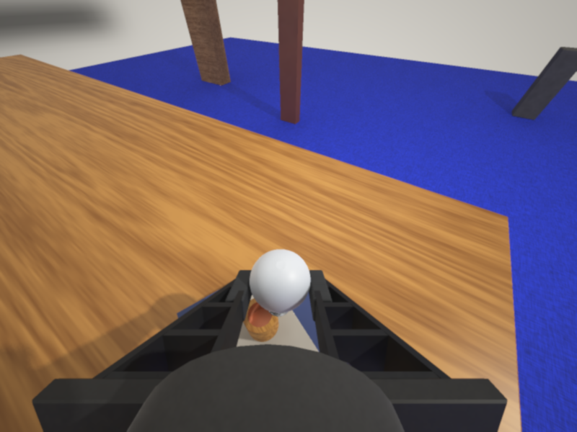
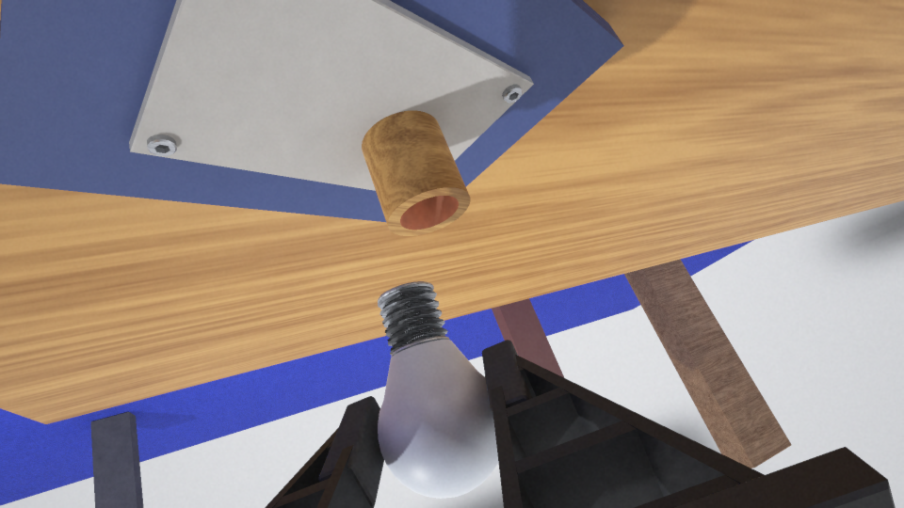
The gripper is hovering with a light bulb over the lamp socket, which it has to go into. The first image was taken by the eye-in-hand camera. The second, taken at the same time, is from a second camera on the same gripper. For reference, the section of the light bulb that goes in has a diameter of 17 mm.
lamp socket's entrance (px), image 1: (260, 313)
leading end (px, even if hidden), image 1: (278, 303)
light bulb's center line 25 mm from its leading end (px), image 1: (279, 288)
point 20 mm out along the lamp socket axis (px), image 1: (256, 304)
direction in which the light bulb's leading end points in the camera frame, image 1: [-0.05, 0.67, 0.74]
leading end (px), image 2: (405, 292)
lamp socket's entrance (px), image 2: (429, 213)
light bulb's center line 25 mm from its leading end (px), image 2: (429, 379)
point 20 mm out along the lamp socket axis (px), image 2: (452, 273)
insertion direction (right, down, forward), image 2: [-0.34, -0.87, 0.36]
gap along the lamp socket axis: 19.6 mm
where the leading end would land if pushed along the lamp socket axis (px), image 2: (385, 233)
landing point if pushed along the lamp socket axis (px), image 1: (279, 313)
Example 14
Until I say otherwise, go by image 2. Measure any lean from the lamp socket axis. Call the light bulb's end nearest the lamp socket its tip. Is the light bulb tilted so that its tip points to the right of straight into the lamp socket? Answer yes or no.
yes
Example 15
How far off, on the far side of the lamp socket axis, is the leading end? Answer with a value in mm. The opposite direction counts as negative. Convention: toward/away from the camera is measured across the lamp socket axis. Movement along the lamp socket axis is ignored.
+3.0
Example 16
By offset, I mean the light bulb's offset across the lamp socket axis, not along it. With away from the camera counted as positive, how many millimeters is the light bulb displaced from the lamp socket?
3.0 mm
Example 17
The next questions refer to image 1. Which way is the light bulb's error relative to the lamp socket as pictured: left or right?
Right
